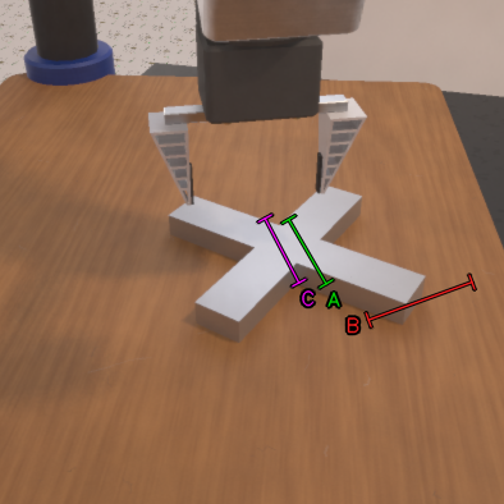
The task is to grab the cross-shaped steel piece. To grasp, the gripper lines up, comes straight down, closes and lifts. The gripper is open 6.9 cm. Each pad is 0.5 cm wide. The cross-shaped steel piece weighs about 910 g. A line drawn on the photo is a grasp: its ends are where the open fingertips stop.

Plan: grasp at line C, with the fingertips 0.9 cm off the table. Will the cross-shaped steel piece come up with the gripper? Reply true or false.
true
